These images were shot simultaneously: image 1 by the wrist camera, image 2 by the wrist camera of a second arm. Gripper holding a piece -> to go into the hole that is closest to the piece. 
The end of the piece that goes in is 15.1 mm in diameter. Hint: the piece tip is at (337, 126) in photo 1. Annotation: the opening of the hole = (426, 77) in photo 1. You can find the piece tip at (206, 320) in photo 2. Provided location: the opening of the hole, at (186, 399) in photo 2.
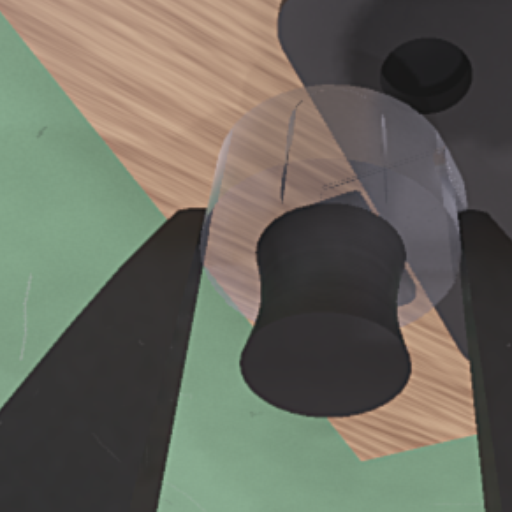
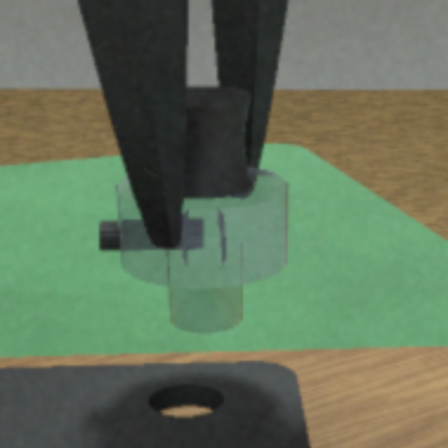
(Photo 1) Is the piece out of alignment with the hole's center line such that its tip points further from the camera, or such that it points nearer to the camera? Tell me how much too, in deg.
0°

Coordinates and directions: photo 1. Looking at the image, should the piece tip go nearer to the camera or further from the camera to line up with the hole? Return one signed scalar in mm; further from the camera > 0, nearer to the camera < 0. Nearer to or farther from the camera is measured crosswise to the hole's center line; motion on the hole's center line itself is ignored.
-0.9

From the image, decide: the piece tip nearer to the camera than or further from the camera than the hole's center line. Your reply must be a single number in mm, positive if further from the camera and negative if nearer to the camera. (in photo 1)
0.9
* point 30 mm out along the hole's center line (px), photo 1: (438, 201)
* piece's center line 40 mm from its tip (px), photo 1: (327, 334)
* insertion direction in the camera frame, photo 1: [0.01, -0.60, 0.80]
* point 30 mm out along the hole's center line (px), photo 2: (180, 254)
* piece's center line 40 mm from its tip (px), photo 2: (200, 121)
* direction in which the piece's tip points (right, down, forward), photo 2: [0.01, 0.86, 0.51]
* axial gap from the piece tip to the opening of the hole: 11.6 mm
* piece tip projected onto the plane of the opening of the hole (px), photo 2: (207, 372)
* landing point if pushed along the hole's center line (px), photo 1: (339, 83)

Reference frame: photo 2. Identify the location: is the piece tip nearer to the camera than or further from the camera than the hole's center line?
further

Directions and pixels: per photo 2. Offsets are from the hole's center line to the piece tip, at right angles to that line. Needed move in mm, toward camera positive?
13.8 mm
